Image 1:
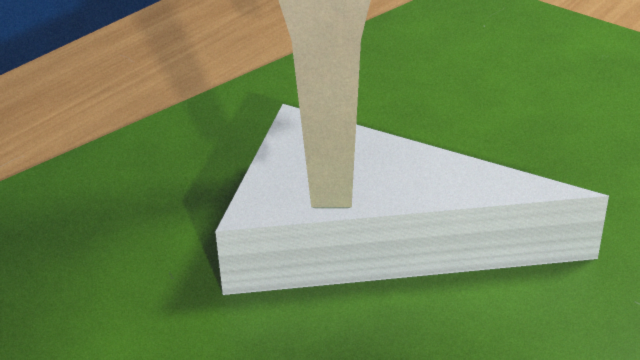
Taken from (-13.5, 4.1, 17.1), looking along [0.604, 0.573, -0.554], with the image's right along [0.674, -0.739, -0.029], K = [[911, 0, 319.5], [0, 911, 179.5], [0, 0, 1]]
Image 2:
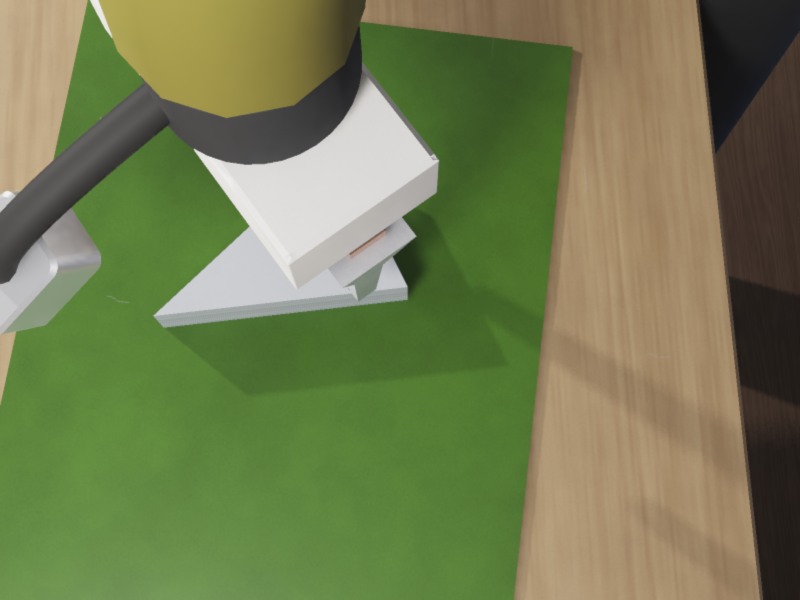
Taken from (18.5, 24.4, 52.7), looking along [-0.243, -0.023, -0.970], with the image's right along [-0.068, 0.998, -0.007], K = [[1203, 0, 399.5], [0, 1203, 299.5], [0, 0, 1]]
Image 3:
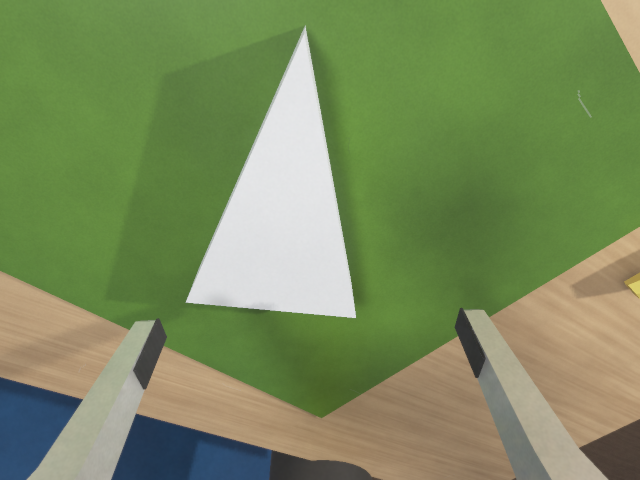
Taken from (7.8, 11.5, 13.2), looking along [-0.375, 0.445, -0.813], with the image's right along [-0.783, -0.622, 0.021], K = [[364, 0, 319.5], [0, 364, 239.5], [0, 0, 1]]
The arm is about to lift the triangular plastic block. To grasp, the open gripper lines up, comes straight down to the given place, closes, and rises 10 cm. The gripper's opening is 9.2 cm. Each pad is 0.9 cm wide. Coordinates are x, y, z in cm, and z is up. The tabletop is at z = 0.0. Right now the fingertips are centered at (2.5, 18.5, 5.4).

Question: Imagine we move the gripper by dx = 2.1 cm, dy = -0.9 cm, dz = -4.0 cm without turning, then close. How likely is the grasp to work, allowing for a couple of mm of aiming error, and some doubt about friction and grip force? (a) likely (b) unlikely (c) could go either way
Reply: a
